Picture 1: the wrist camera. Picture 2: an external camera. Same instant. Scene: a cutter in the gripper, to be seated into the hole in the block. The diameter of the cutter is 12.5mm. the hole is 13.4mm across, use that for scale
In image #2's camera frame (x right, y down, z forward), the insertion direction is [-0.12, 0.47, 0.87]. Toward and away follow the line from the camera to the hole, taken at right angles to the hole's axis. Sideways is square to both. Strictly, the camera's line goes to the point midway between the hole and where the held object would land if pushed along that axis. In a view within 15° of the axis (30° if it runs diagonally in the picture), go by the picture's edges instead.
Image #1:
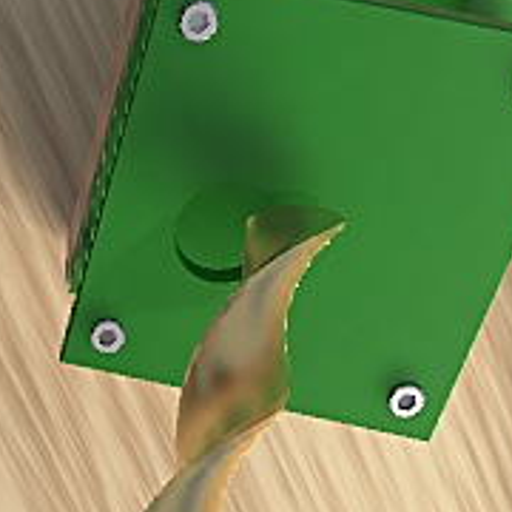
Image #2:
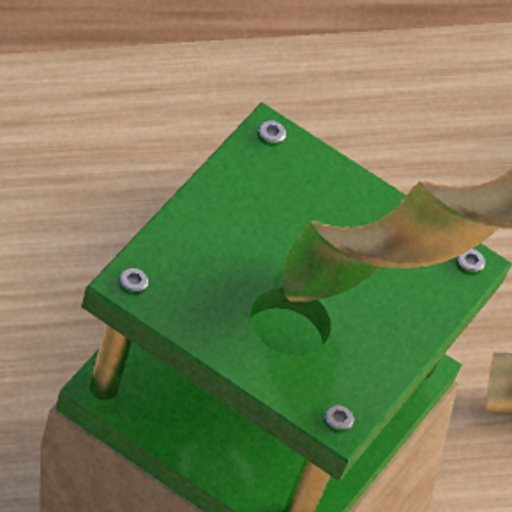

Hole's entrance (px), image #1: [226, 232]
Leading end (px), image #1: [294, 223]
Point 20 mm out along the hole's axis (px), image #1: [233, 281]
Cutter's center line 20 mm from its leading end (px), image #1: [254, 337]
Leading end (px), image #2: [300, 266]
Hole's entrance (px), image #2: [290, 321]
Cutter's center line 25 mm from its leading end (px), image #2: [383, 237]
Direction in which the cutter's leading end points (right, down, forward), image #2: [-0.40, 0.04, 0.92]
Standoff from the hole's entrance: 4 mm
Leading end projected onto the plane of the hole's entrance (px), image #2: [295, 280]
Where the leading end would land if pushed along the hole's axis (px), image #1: [292, 214]
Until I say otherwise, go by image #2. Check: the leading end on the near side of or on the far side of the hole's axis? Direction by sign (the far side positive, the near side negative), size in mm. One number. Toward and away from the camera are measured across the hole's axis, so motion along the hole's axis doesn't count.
8
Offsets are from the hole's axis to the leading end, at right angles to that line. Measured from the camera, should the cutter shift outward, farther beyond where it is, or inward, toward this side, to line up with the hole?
Inward
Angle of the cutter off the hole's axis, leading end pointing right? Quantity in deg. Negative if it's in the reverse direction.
-25
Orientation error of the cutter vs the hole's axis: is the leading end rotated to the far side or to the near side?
Far side
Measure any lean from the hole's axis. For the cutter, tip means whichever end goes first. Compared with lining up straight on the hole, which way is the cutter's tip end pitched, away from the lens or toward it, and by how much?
Away from the lens, 18°
